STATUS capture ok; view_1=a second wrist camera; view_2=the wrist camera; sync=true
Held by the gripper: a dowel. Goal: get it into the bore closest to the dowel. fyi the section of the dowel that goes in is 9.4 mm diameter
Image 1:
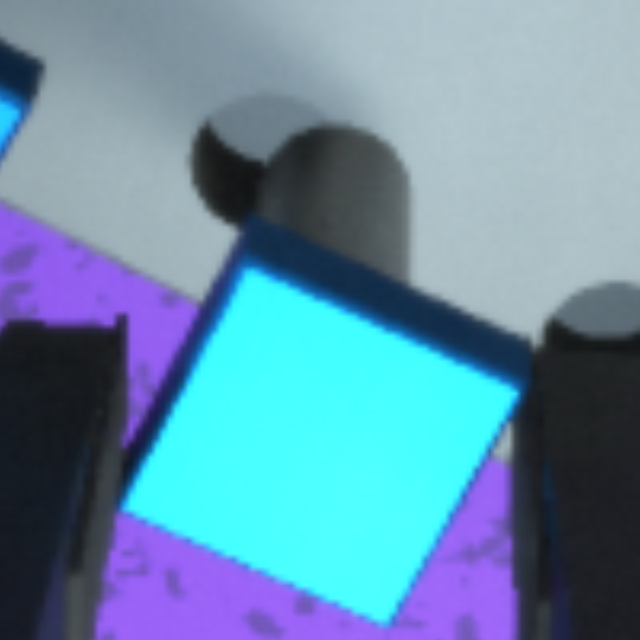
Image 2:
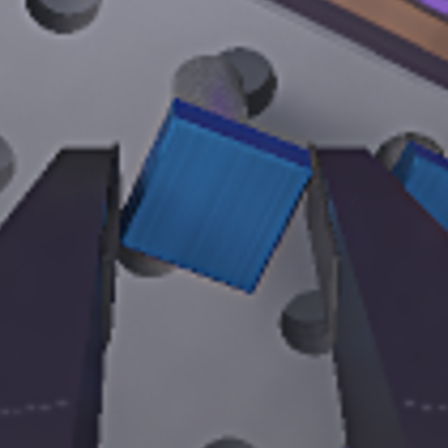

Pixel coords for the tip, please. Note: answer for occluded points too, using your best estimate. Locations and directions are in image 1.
(336, 187)

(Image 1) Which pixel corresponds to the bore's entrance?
(269, 165)

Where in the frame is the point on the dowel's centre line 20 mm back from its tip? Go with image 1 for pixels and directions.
(327, 324)

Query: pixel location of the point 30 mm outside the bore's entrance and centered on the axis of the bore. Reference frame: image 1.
(241, 417)

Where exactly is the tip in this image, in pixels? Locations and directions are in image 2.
(207, 85)

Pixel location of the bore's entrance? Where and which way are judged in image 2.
(239, 84)

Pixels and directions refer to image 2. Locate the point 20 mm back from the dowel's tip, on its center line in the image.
(210, 150)

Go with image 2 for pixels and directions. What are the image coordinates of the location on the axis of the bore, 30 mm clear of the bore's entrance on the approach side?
(251, 165)

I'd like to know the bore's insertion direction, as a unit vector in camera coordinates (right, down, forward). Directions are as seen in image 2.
[-0.01, -0.29, 0.96]

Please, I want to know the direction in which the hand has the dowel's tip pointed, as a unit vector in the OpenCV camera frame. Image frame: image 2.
[-0.01, -0.36, 0.93]

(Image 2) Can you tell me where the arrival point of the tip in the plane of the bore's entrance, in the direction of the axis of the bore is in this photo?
(206, 81)

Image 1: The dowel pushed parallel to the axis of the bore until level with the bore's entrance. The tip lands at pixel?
(336, 174)

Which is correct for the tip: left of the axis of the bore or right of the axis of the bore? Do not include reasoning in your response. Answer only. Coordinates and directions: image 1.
Right

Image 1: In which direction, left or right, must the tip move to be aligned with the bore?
Left

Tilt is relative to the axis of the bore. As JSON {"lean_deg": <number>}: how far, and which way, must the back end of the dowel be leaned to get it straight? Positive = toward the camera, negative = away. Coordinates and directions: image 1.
{"lean_deg": -4.6}

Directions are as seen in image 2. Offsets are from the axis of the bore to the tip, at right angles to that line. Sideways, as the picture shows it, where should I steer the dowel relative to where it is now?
Further right
